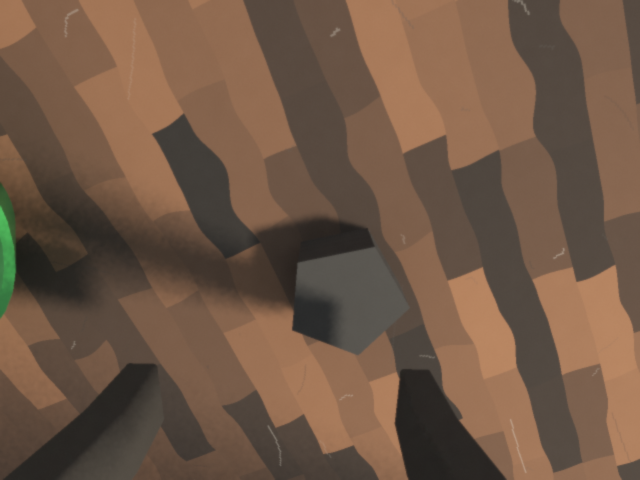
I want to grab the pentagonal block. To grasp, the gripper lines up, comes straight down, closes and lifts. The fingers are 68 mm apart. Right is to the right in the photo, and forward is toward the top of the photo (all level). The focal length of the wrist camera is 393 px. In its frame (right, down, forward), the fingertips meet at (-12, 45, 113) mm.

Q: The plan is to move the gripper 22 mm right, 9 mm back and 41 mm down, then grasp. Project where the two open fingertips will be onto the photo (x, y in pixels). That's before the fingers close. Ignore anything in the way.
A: (259, 339) and (432, 343)

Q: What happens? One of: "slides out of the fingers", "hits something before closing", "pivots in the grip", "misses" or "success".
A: slides out of the fingers

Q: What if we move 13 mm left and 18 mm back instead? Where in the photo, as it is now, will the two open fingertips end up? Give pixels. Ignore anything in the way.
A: (125, 441) and (350, 446)

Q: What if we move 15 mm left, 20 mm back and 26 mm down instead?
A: (154, 387) and (339, 391)

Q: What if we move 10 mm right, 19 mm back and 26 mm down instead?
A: (222, 385) and (407, 388)

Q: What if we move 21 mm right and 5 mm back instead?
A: (235, 407) and (468, 412)
